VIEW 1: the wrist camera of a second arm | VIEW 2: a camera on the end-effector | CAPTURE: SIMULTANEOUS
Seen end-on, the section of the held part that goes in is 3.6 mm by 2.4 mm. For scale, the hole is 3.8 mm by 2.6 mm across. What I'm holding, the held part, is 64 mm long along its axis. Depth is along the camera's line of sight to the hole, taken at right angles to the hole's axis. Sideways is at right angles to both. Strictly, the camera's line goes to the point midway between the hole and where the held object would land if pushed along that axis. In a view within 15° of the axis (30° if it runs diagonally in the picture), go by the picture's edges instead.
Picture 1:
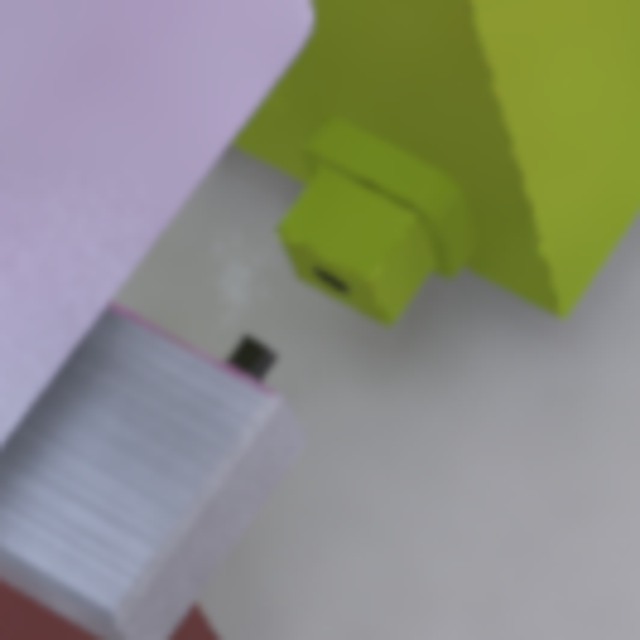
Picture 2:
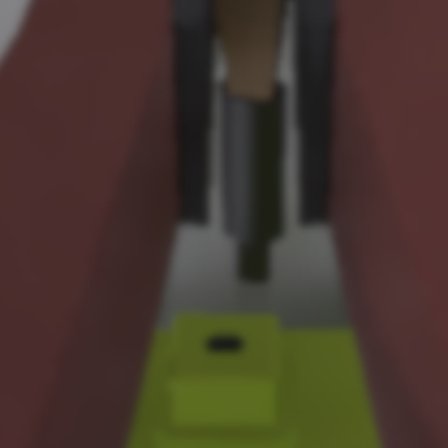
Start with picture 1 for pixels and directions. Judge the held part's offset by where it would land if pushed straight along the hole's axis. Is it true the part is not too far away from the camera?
No

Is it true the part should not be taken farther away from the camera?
Yes

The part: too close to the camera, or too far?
Too far

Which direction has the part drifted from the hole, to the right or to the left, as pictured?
It has drifted to the left.
